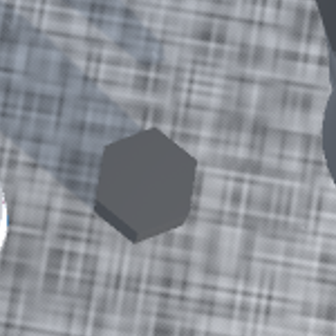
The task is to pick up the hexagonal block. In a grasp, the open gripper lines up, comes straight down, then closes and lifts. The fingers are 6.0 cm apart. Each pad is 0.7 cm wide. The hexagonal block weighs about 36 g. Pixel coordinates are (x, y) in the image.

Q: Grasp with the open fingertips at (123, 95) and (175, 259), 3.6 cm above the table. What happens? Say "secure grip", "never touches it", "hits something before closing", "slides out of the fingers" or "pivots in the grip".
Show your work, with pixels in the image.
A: Way in: clear.
The fingers overlap it by 0.8 cm from their tips.
Width at the pads: 3.2 cm
Once gripped, the pads press on it head-on.
Weight: about 36 g
Center of mass: (144, 186), 0.2 cm horizontally from the middle of where it's gripped
The pads can hold that.
Answer: secure grip
